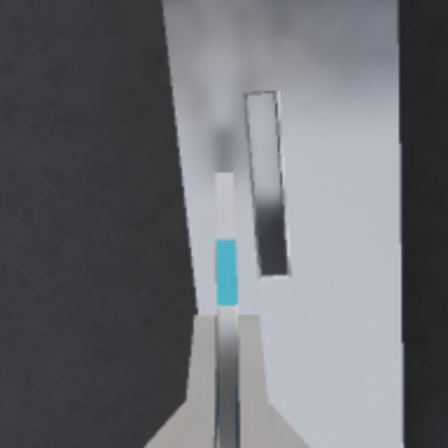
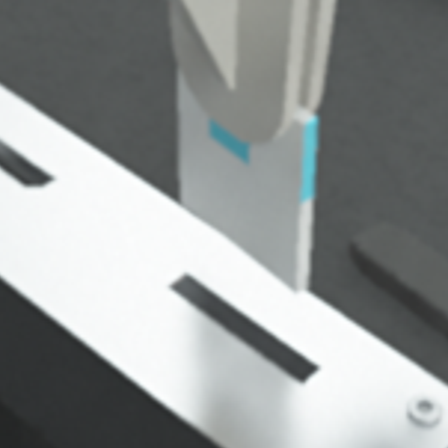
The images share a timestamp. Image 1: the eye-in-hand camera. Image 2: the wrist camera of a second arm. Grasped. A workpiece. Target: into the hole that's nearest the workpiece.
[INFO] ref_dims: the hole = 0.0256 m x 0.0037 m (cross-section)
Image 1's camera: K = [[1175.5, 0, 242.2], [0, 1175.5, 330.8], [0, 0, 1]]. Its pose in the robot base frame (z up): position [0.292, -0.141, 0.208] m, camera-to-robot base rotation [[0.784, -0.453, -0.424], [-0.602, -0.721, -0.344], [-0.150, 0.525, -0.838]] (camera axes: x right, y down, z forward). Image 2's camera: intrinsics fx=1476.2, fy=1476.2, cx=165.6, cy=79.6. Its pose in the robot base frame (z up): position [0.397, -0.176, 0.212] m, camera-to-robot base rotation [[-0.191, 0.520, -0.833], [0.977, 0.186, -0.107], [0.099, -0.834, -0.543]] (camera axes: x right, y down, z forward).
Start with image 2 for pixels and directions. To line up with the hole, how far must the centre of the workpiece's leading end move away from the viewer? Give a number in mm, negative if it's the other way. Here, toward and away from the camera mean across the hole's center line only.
-9
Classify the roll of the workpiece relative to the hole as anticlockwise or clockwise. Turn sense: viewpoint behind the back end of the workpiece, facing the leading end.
clockwise
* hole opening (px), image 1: (268, 190)
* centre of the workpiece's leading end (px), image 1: (224, 260)
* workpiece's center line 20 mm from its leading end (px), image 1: (226, 343)
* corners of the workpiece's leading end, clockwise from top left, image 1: (215, 171), (233, 171), (232, 341), (216, 341)
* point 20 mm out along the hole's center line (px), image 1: (276, 263)
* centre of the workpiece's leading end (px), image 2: (241, 246)
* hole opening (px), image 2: (241, 325)
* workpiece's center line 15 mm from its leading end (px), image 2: (243, 170)
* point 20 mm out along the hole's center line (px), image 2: (243, 227)
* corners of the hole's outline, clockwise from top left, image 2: (167, 286), (185, 272), (320, 367), (302, 383)
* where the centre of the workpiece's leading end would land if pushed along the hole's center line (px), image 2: (241, 280)
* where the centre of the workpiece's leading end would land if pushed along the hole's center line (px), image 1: (224, 234)
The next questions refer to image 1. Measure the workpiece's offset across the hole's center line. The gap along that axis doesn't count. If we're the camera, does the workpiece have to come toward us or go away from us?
toward us
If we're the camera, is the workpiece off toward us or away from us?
away from us
